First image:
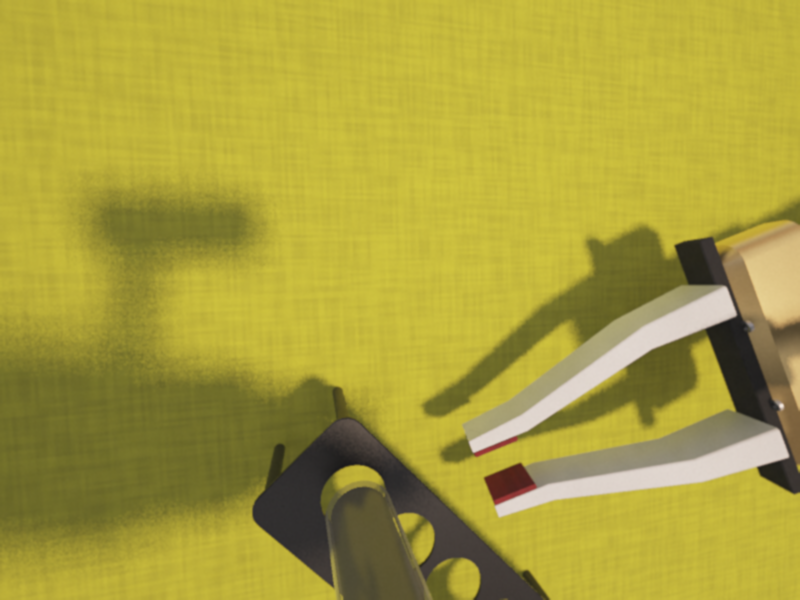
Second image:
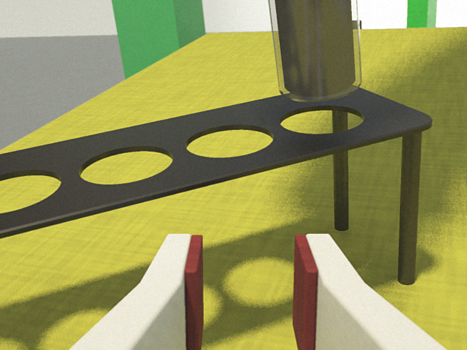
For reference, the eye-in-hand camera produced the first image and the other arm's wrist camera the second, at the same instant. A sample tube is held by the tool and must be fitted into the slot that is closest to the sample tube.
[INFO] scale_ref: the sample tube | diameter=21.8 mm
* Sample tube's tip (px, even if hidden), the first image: x=358, y=510
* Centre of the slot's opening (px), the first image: x=353, y=497
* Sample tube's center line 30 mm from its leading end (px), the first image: x=377, y=579
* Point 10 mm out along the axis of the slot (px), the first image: x=356, y=513
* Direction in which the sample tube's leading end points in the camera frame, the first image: [-0.28, -0.08, 0.96]
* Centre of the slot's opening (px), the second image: x=321, y=118
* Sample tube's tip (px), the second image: x=320, y=88
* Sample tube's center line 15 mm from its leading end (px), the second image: x=315, y=31
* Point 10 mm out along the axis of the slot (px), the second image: x=320, y=82
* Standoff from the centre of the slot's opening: 8.7 mm
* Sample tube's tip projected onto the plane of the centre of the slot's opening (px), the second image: x=321, y=119
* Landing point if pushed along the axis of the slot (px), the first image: x=356, y=496

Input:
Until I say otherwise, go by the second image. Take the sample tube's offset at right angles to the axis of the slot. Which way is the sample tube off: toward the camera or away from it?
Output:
Toward the camera, 0.8 mm.

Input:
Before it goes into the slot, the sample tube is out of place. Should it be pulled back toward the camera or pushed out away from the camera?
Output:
Pushed out

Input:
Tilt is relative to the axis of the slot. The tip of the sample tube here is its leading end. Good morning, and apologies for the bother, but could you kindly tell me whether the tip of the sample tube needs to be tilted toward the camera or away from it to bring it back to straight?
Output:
Toward

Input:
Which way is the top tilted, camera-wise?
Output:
Toward the camera.

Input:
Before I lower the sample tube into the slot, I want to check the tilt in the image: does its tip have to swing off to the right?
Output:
No

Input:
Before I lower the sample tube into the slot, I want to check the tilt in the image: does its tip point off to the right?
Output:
Yes

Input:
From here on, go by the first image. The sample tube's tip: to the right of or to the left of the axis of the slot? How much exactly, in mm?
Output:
Right, 0.8 mm

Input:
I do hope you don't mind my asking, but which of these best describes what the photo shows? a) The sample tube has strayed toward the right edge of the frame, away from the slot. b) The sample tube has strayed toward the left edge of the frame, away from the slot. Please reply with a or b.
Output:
a
